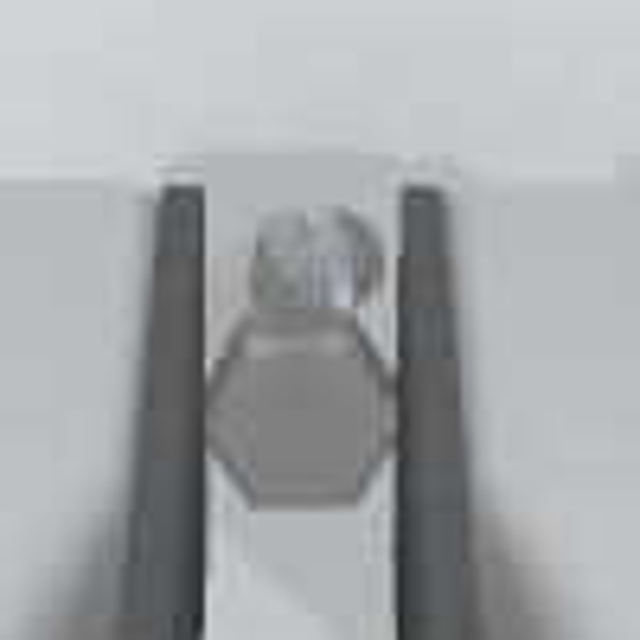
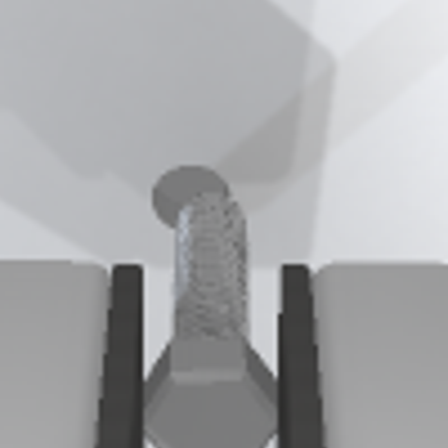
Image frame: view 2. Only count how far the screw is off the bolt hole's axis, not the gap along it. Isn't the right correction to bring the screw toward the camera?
Yes
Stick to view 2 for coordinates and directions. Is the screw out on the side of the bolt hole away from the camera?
Yes
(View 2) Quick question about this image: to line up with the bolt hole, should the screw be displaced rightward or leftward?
It should be displaced leftward.
